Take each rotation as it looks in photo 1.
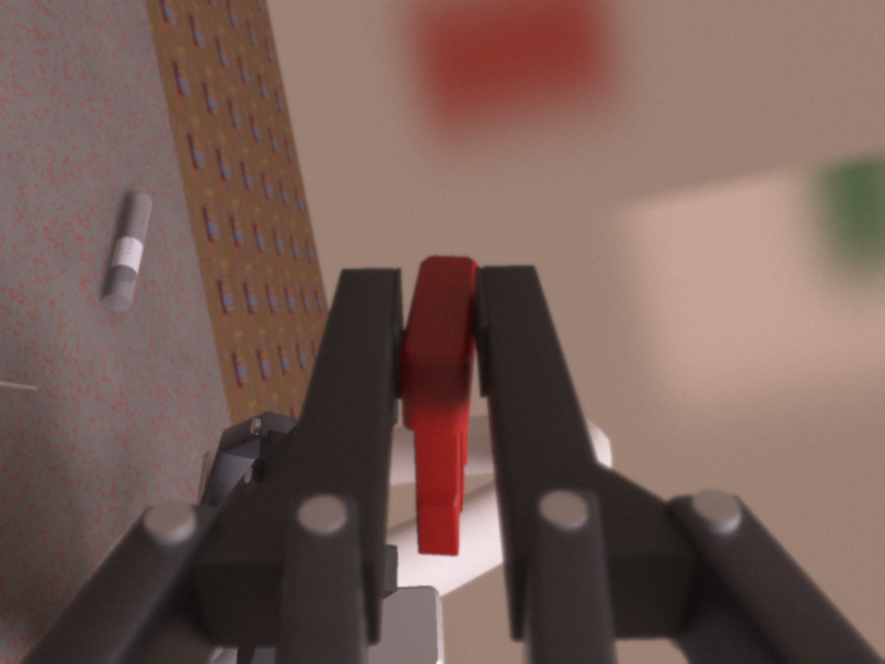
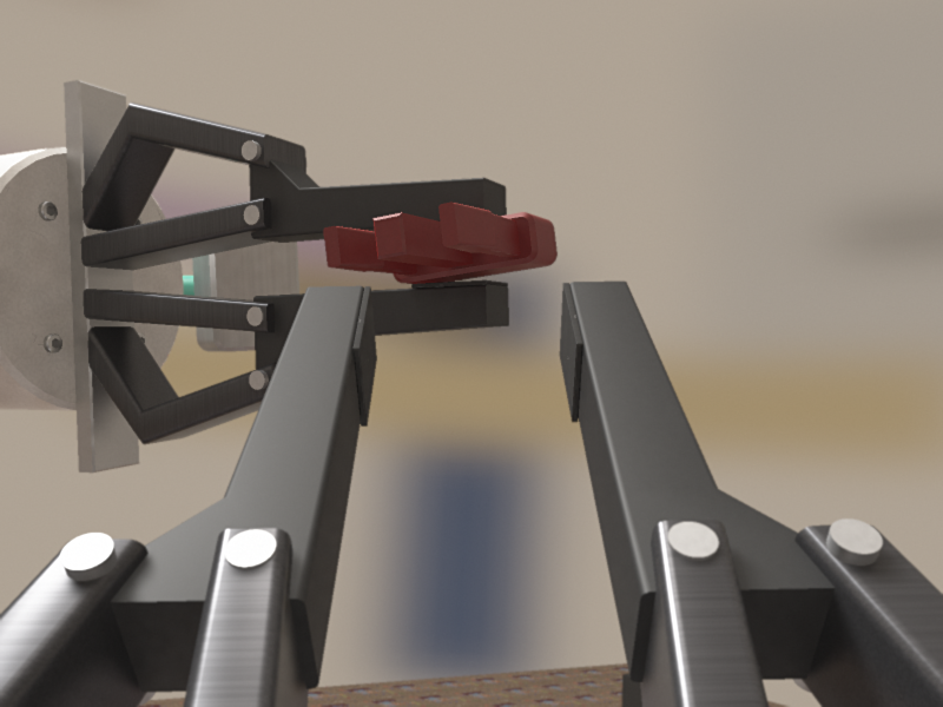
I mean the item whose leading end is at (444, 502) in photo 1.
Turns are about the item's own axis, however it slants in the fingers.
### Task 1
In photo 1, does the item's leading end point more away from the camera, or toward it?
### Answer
Away
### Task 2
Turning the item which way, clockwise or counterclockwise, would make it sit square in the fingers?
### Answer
Counterclockwise
